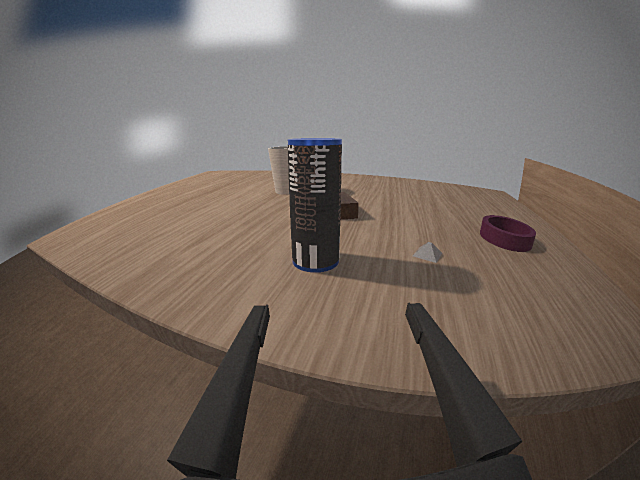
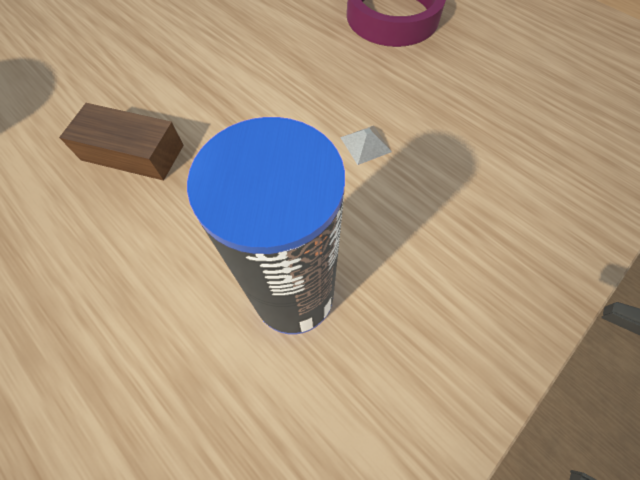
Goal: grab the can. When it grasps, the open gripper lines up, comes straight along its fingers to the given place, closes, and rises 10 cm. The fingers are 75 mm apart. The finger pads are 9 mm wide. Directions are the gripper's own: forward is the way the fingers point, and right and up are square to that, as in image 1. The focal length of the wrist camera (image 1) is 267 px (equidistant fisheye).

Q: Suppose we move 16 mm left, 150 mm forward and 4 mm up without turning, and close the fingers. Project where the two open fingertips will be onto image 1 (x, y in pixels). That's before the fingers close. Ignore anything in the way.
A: (278, 214) and (350, 214)

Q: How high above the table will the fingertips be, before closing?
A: 57 mm

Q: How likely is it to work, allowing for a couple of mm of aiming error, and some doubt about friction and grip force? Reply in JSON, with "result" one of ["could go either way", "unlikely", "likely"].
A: {"result": "likely"}

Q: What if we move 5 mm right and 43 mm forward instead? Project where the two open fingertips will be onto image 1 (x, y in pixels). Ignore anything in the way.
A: (286, 270) and (396, 269)

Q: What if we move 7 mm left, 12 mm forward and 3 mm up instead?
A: (259, 293) and (389, 292)

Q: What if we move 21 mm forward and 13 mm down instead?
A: (276, 305) and (394, 304)

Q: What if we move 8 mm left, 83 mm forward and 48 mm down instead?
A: (280, 294) and (363, 293)

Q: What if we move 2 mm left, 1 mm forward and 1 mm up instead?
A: (266, 307) and (403, 306)

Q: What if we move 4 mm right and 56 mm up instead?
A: (267, 210) and (431, 211)

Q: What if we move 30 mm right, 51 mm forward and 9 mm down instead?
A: (323, 275) and (423, 273)

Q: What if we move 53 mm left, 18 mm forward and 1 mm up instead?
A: (194, 287) and (311, 291)
